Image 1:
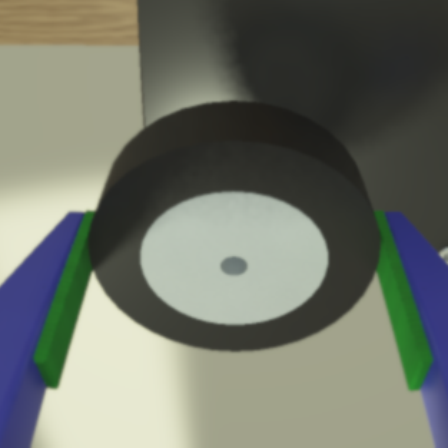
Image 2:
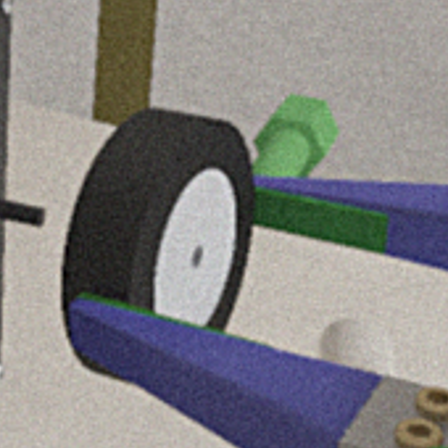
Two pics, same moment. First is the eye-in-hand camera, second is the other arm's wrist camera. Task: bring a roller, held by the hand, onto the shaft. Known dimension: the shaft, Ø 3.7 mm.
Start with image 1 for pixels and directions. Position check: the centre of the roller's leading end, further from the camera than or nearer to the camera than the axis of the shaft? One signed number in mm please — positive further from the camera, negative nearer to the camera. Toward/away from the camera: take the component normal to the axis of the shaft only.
-1.4
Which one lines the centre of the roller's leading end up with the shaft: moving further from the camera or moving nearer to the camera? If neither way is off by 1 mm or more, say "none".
Further
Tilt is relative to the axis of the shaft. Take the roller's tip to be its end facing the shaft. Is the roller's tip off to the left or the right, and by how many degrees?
The left, 12.4°
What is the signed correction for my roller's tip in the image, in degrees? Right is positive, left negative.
12.4°
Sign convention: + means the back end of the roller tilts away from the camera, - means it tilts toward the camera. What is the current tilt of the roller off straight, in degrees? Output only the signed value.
+1.9
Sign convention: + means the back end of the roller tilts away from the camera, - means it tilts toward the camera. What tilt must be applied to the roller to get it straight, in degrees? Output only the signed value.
-1.9
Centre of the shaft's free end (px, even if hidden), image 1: [263, 185]
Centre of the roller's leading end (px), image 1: [234, 215]
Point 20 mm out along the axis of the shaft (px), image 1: [245, 241]
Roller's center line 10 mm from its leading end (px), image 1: [234, 253]
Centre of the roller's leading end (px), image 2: [129, 240]
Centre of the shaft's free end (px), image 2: [42, 218]
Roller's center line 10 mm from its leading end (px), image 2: [180, 253]
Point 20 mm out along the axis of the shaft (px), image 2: [150, 241]
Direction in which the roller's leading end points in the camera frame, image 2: [-0.82, -0.17, 0.54]
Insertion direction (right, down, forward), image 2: [-0.92, -0.18, 0.34]
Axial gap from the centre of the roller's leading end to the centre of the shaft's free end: 15.5 mm
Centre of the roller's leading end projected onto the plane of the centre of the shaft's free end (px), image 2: [48, 222]
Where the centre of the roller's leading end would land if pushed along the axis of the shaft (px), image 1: [250, 174]
